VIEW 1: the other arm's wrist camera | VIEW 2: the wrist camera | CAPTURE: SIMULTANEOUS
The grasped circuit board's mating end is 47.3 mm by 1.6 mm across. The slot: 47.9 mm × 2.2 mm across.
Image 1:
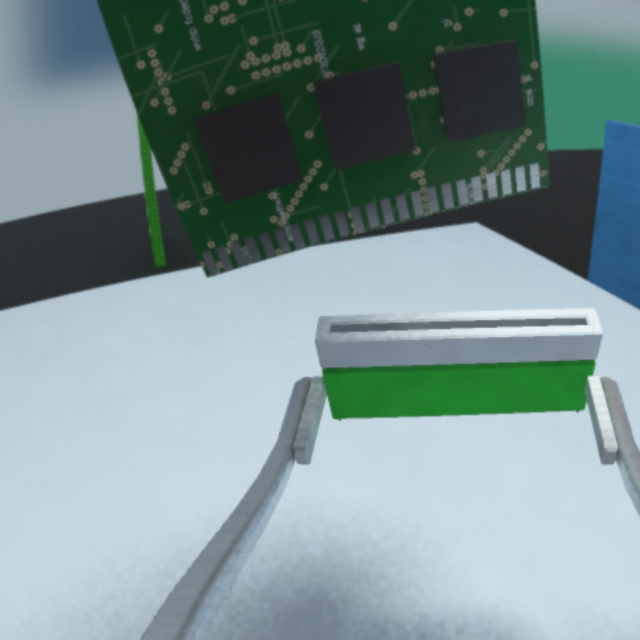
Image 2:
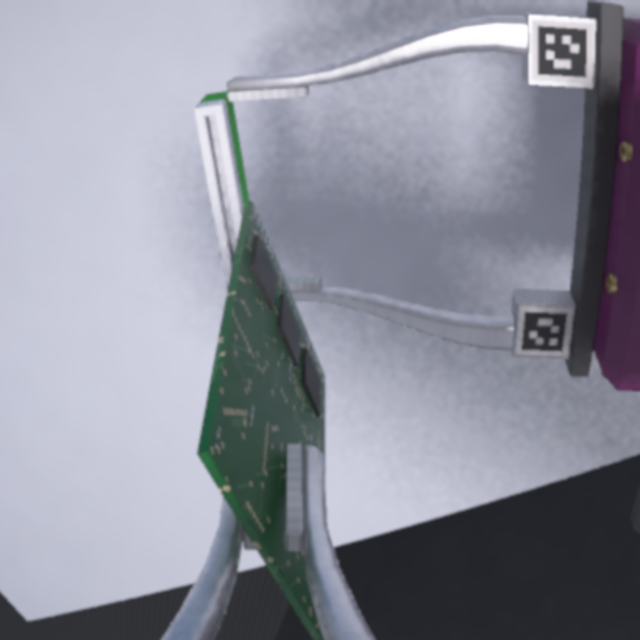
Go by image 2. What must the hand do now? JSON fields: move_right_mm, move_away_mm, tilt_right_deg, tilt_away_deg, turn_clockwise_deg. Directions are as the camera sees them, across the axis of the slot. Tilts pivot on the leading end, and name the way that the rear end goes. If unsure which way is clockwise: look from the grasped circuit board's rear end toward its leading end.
{"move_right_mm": -17.8, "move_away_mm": -6.5, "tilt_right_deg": -1, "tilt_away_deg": -8, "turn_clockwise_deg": 12}
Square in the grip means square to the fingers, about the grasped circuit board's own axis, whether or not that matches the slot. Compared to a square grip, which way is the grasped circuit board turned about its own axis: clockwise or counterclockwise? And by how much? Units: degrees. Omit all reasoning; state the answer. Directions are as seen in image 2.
counterclockwise, 21°
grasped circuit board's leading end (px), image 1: [377, 226]
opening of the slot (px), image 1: [459, 323]
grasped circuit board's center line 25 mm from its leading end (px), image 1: [333, 42]
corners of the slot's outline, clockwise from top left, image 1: [330, 323], [586, 316], [588, 323], [328, 331]
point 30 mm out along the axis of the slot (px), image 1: [460, 177]
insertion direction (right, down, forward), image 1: [-0.01, 0.70, 0.71]
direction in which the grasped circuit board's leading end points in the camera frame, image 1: [0.13, 0.71, 0.69]
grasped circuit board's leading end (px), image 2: [288, 294]
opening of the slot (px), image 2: [225, 207]
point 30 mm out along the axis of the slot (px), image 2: [211, 251]
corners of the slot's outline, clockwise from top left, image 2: [204, 116], [213, 115], [244, 292], [236, 293]
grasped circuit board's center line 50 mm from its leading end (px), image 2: [277, 463]
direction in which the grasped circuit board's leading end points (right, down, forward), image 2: [0.06, -0.68, 0.73]
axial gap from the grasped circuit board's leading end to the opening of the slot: 31.3 mm
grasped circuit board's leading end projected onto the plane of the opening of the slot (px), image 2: [291, 243]
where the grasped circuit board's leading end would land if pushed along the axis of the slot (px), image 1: [393, 386]
